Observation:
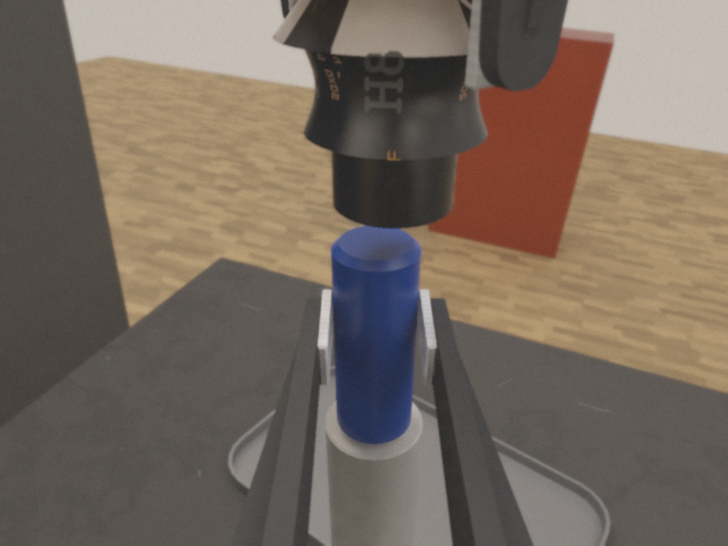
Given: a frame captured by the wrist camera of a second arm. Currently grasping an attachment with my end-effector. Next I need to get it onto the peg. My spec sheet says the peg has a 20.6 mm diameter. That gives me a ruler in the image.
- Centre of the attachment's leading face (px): [392, 202]
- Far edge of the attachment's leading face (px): [392, 180]
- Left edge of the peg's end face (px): [338, 240]
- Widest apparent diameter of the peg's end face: 75 px
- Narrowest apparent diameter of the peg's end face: 35 px
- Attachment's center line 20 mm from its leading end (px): [395, 104]
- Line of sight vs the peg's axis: 62 degrees
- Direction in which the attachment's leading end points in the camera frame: [0.00, 0.86, 0.51]
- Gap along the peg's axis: 11.7 mm
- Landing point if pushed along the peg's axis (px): [391, 252]
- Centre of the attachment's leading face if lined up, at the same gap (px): [376, 193]
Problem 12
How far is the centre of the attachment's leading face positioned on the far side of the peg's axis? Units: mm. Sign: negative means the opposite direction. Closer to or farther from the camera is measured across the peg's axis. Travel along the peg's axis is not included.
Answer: -5.0
